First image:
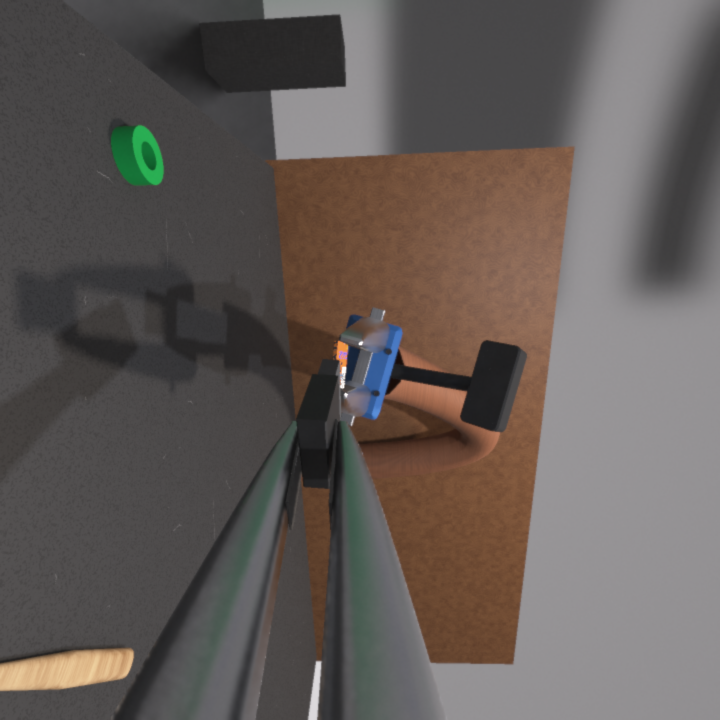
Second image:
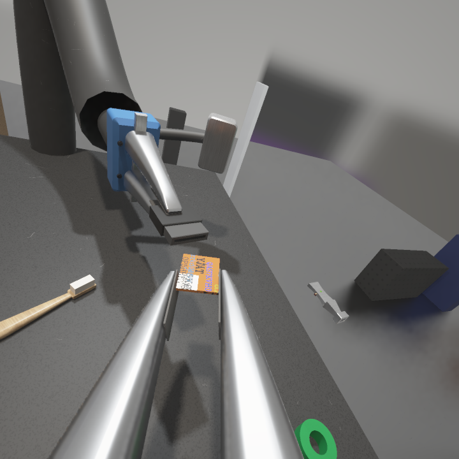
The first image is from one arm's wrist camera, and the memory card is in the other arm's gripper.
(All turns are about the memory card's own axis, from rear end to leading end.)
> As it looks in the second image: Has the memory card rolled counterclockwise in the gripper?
No

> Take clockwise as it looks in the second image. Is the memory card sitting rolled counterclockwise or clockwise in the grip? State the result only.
Clockwise

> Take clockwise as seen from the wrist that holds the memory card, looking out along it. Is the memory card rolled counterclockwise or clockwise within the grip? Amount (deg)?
10° clockwise

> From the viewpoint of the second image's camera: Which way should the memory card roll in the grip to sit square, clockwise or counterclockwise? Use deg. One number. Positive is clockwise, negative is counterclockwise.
-10
